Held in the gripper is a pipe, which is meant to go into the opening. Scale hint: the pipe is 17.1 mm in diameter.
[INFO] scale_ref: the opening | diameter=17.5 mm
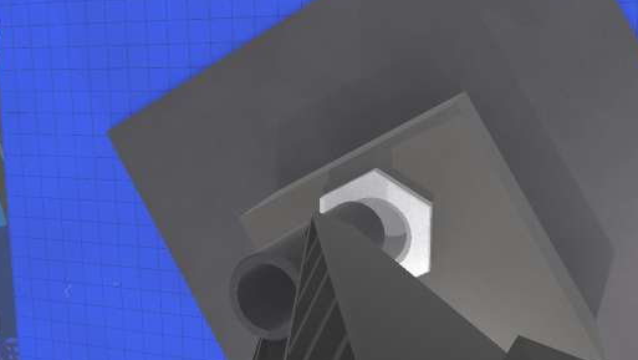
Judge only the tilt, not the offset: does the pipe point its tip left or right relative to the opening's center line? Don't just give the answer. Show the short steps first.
Tip at (353,233)
50 mm back along its center line: (279,288)
If it were straight, that would be at (296,306)
The difference has a component of 18.0 px left
At about 4.82 px/mm, that's 18.0 / 4.82 = 3.7 mm
Its back end leans asin(3.7 / 50) = 4° that way, so its tip points right
Answer: right

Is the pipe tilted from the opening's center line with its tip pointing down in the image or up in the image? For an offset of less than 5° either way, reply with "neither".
neither

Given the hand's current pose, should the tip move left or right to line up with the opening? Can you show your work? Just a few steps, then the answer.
Tip at (353,233), opening at (373,234)
Gap along the axis ≈ 2.1 mm
Pushed straight in, it lands at (355,230)
Its miss has a component of 17.9 px left
Scale that way ≈ 3.67 px/mm
Offset = 17.9 / 3.67 = 4.9 mm
Answer: right
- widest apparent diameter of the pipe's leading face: 65 px
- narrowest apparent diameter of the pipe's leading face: 59 px
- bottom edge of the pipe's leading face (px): (352,264)
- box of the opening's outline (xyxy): [341, 203, 405, 266]
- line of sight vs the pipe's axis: 22°
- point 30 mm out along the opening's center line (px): (347,273)
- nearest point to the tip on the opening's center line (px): (371,237)
